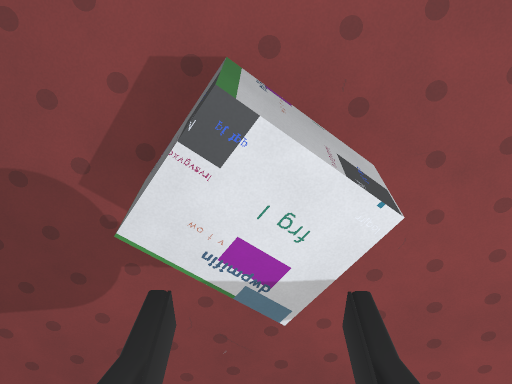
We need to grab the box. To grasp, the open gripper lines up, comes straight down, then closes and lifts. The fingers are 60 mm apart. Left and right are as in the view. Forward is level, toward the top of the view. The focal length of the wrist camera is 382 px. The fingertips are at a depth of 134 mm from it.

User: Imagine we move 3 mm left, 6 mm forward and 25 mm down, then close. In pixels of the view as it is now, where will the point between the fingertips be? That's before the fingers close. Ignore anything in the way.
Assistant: [251, 250]

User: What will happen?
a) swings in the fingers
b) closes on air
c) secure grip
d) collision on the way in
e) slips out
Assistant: d

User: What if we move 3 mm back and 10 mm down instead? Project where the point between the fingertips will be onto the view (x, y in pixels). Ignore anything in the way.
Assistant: [259, 292]

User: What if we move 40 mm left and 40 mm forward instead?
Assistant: [126, 210]
